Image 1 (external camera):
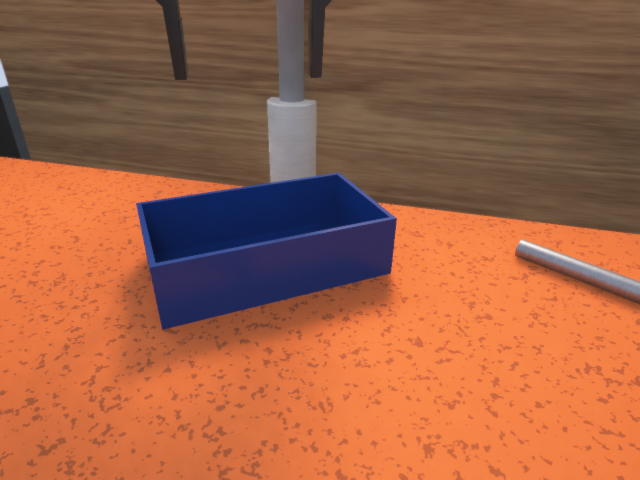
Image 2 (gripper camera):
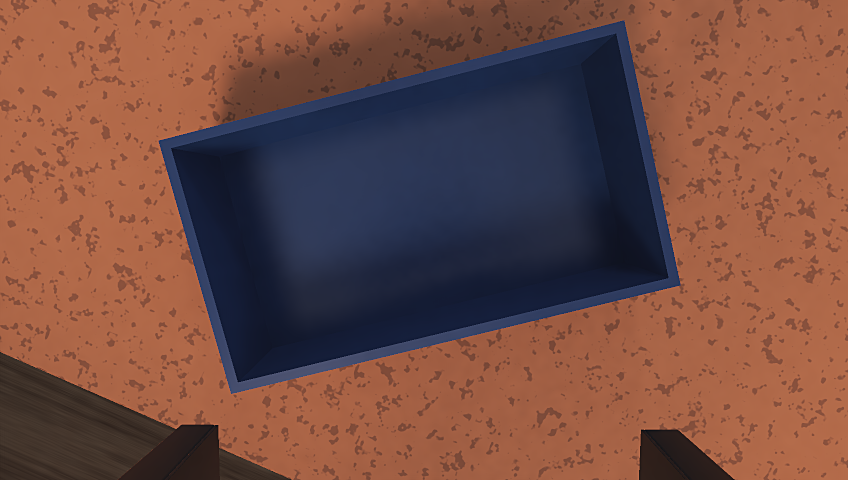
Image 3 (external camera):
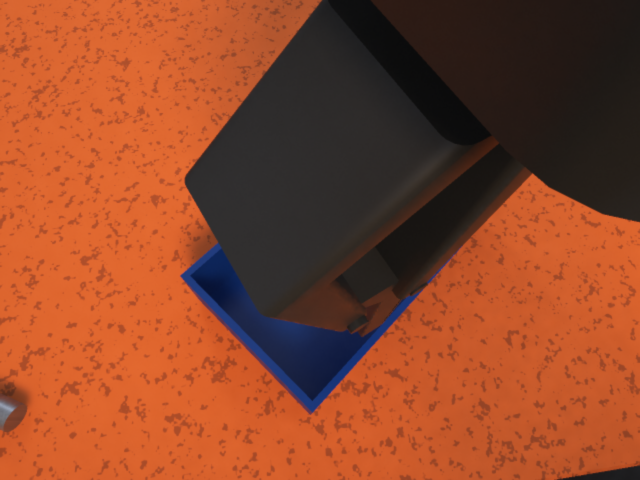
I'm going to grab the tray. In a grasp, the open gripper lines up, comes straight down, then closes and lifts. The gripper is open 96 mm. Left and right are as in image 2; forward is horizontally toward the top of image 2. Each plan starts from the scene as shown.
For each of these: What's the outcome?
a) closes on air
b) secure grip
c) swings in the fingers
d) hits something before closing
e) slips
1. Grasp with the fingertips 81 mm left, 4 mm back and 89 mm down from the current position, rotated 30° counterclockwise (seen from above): a
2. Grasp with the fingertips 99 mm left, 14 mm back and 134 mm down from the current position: d
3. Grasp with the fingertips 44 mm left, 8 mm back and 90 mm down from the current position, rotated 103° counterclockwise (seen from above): a
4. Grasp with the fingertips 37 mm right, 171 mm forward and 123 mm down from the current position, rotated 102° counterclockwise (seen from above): d
